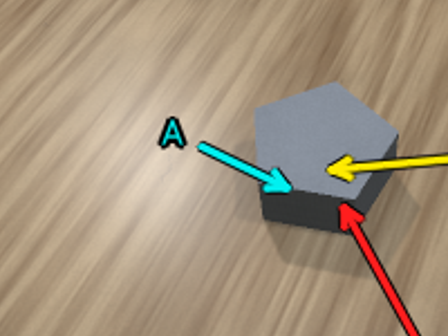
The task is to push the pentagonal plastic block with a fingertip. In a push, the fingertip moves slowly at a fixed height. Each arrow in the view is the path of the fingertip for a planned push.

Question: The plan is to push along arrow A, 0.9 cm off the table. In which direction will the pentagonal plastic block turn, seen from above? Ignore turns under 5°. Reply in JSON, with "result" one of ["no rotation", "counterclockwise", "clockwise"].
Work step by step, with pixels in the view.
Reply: The push goes from (201, 146) to (286, 187).
In the view, it goes mostly right.
The center of mass is at (320, 158).
The push's line passes below the center of mass.
Pushing right, below the center of mass, turns it counterclockwise.
Answer: {"result": "counterclockwise"}
